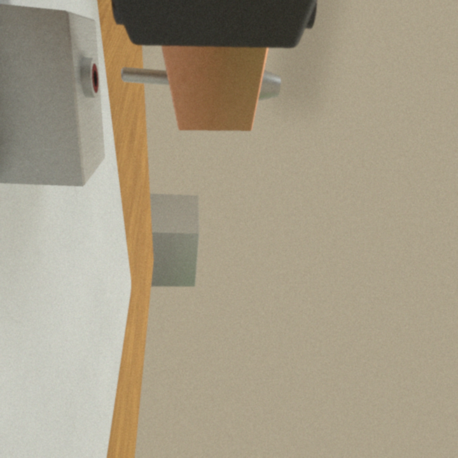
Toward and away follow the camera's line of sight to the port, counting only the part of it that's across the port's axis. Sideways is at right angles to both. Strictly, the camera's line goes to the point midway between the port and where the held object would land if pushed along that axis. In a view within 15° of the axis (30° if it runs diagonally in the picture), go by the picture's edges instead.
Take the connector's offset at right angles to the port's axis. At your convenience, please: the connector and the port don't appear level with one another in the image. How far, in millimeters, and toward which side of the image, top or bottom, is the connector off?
Toward the top, 2 mm
